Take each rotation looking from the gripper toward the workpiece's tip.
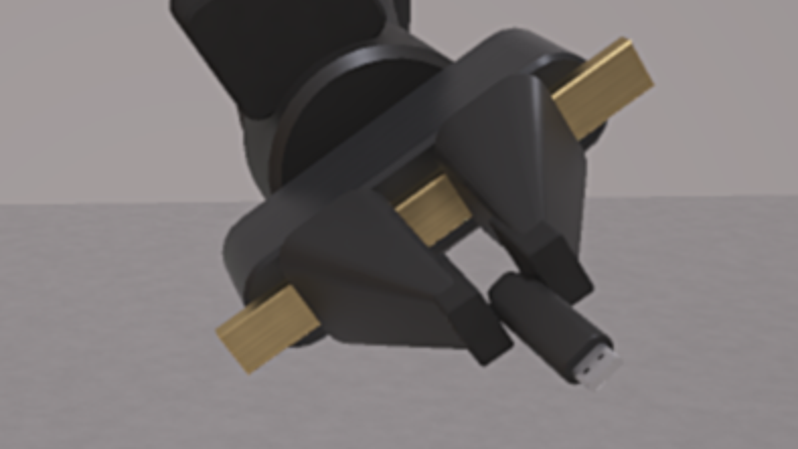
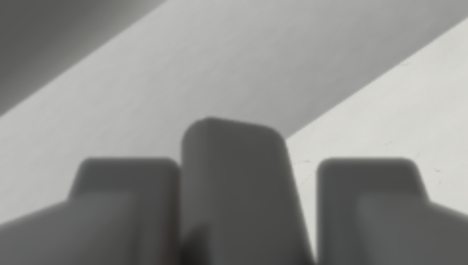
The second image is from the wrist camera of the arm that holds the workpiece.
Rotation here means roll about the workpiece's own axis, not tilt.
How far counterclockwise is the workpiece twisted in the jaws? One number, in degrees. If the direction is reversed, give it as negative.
-10
